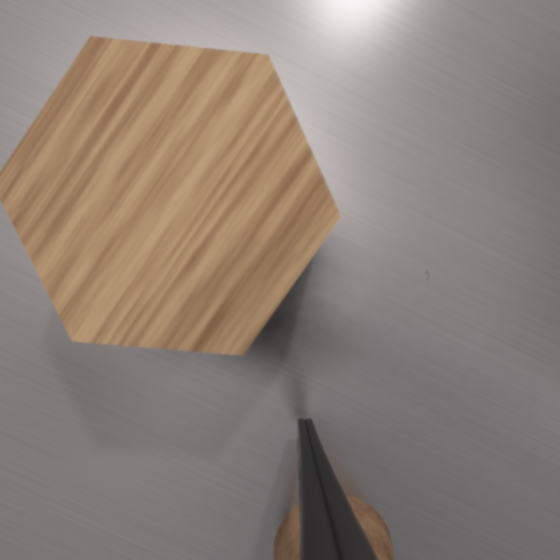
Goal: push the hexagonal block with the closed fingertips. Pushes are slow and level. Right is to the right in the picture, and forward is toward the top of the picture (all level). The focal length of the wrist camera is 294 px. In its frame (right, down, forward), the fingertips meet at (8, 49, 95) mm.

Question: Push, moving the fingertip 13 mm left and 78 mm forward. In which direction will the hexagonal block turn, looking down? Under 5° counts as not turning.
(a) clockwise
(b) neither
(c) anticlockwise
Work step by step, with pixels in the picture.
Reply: The push goes from (304, 431) to (262, 187).
In the picture, it goes mostly up.
The center of mass is at (189, 213). Projected to the push's height, it's at (197, 217).
The push's line passes right of the center of mass.
Pushing up, right of the center of mass, turns it counterclockwise.
Answer: c
